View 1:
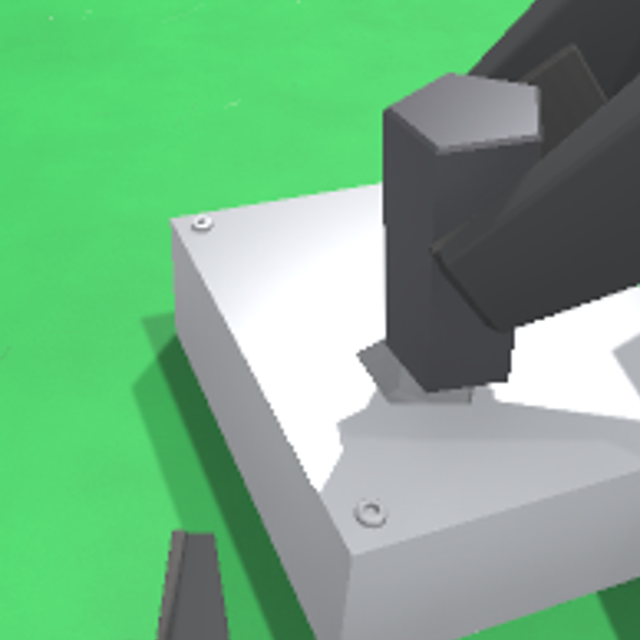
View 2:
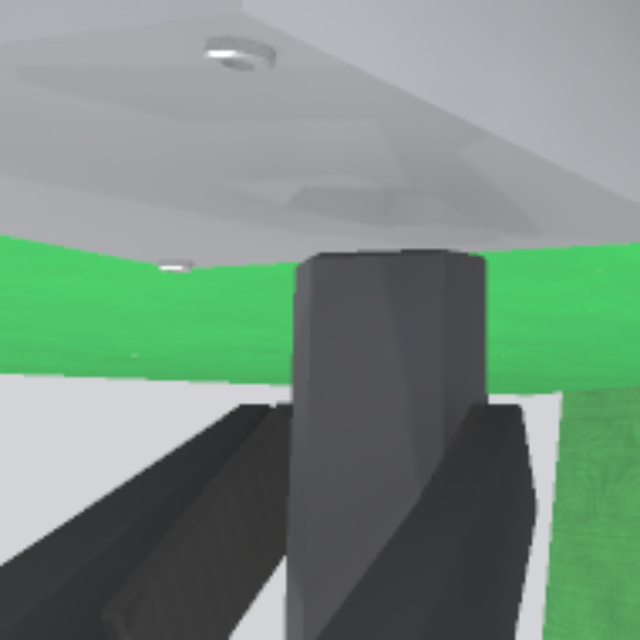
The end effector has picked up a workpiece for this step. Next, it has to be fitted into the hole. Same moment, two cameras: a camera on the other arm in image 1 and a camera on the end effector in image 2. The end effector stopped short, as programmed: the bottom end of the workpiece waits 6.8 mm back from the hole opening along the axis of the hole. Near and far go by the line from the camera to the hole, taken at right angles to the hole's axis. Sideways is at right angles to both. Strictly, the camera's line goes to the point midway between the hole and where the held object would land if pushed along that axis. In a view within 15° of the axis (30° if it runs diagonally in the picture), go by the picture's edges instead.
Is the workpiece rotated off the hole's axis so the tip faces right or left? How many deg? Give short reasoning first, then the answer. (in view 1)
Tip at (452, 350)
30 mm back along its center line: (462, 201)
If it were straight, that would be at (483, 192)
The difference has a component of 19.2 px left
At about 7.06 px/mm, that's 19.2 / 7.06 = 2.7 mm
Its back end leans asin(2.7 / 30) = 5° that way, so its tip points right
So: Right, 5 degrees
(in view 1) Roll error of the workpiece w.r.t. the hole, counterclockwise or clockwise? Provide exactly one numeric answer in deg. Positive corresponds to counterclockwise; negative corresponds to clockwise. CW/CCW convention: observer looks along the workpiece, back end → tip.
3
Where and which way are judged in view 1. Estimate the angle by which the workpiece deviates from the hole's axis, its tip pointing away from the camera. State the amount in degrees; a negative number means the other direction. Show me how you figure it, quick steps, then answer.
If it were straight, the workpiece would be seen about 52° from end-on
It's seen about 46° from end-on
Its back end leans 52 - 46 = 6° towards the camera, so its tip points away from the camera
So: 6
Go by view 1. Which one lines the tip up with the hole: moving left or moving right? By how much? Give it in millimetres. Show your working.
Tip at (452, 350), hole at (419, 366)
Gap along the axis ≈ 6.8 mm
Pushed straight in, it lands at (446, 380)
Its miss has a component of 28.4 px right
Scale that way ≈ 5.89 px/mm
Offset = 28.4 / 5.89 = 4.8 mm
So: Left, 4.8 mm
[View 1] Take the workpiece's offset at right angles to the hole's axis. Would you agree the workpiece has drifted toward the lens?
Yes
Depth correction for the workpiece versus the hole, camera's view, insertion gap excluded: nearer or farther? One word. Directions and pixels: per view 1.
farther
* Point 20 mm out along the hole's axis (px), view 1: (436, 272)
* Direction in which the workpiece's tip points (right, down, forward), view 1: [0.10, 0.74, 0.66]
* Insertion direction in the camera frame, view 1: [-0.02, 0.80, 0.60]
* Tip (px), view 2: (389, 257)
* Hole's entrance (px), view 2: (376, 208)
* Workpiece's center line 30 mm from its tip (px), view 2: (386, 518)
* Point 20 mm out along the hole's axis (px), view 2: (354, 372)
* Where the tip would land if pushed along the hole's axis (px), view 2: (397, 201)
